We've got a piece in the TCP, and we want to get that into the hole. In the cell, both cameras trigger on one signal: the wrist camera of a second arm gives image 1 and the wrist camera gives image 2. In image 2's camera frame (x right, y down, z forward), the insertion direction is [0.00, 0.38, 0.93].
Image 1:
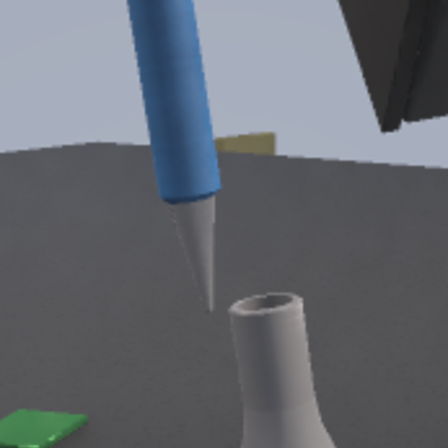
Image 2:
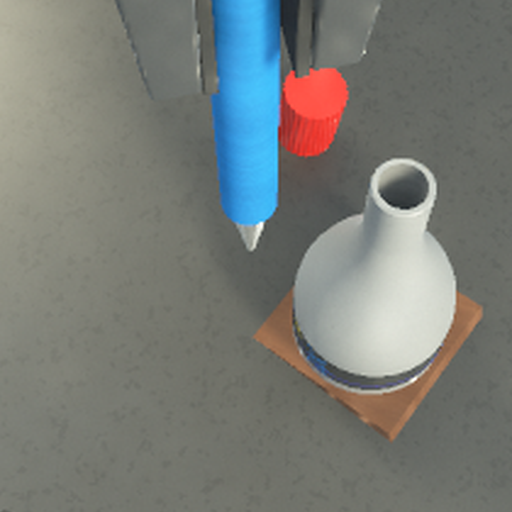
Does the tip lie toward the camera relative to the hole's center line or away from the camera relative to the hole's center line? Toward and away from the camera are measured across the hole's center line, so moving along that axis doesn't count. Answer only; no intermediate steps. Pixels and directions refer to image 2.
Toward
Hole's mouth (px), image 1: (265, 302)
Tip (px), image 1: (208, 310)
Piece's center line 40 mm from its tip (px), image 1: (165, 36)
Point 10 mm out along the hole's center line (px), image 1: (257, 246)
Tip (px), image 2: (250, 247)
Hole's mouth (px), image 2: (403, 186)
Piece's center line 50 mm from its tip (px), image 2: (244, 87)
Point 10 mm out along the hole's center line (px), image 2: (410, 160)
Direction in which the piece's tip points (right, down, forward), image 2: [0.00, 0.38, 0.93]
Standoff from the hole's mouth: 8 mm
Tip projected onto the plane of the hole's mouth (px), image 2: (251, 264)
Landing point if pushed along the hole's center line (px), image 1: (216, 360)
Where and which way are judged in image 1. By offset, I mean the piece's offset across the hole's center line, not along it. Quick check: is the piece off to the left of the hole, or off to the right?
It's off to the left.
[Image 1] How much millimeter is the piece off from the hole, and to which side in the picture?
9 mm to the left
